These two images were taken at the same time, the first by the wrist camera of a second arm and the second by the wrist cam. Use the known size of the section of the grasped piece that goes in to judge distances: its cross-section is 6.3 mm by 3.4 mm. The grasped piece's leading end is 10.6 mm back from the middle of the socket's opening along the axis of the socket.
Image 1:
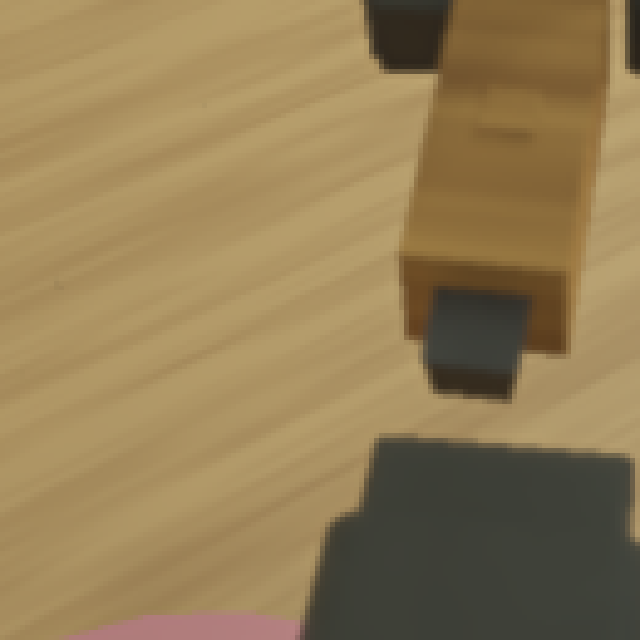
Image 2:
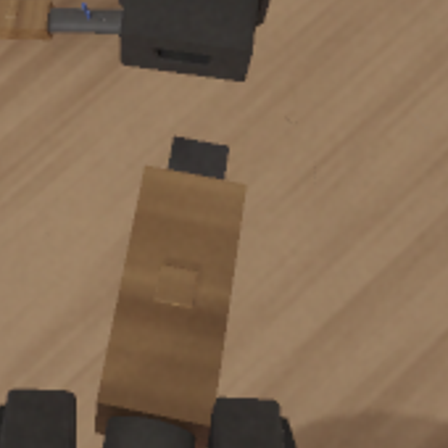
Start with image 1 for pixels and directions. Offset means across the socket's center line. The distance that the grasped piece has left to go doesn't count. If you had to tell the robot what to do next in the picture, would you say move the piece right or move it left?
I'd say move it right.
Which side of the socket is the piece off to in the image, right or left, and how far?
Left, 3.3 mm
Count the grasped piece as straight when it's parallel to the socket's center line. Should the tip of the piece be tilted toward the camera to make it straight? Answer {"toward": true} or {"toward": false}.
{"toward": true}
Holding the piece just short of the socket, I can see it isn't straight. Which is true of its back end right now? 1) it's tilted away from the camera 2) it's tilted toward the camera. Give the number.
2
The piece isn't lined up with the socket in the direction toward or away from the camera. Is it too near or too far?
Too near
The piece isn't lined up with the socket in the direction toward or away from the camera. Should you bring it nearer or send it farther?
Farther
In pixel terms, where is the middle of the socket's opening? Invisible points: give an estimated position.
(502, 525)
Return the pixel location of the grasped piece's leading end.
(470, 383)
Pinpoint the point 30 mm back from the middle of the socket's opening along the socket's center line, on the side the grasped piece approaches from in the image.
(547, 223)
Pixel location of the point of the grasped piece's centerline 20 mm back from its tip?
(515, 140)
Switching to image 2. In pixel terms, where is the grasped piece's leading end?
(200, 148)
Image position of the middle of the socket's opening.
(184, 58)
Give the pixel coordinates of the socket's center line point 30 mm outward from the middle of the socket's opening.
(147, 324)
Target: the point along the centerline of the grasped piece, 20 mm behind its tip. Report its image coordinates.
(170, 318)
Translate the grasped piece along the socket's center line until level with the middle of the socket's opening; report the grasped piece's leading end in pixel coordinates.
(211, 58)
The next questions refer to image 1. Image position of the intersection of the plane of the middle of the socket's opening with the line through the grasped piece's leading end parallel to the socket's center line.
(448, 501)
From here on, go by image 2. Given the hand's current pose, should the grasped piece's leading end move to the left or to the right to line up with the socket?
left
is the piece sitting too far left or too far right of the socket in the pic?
too far right
